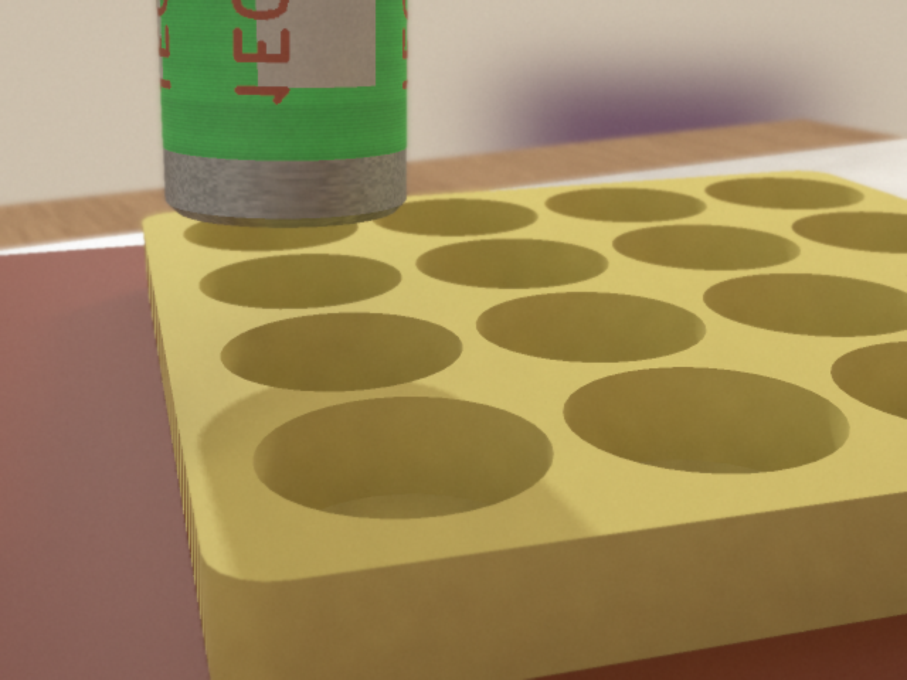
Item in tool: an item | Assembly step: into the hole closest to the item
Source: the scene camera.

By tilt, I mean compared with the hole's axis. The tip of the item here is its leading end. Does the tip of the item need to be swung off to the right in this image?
Yes.
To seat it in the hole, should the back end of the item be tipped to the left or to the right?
left
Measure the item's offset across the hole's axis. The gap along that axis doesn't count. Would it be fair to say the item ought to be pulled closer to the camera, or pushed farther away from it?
pulled
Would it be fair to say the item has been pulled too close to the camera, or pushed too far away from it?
pushed
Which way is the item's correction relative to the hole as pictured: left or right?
Right
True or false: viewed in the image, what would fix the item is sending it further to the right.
True
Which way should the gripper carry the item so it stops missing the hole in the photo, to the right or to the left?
It should carry it to the right.
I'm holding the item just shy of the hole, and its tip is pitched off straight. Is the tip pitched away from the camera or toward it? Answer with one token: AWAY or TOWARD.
TOWARD
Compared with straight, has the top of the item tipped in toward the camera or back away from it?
It has tipped 3 degrees back away from the camera.
